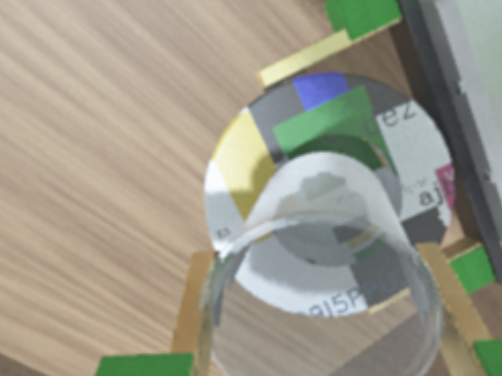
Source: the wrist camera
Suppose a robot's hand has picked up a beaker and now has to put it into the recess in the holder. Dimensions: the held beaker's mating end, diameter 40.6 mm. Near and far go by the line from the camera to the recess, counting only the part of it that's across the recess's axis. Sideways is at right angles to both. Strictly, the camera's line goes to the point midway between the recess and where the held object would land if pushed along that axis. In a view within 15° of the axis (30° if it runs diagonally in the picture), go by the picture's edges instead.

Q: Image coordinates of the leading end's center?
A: (323, 215)
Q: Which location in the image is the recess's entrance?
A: (334, 203)
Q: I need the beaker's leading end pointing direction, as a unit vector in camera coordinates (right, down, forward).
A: [0.10, -0.41, 0.91]
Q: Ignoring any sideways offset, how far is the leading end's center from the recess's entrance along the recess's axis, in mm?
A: 13.7 mm
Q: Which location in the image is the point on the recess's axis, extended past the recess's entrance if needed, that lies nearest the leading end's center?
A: (340, 214)
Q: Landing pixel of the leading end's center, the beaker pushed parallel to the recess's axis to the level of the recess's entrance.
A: (318, 204)
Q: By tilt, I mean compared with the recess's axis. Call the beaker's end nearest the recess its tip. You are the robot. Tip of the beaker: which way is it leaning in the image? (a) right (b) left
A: a
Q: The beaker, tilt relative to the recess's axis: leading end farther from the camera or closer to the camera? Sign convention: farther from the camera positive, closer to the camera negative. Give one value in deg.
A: -3
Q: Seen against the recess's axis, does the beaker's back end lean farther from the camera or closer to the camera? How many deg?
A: Farther, 3 degrees
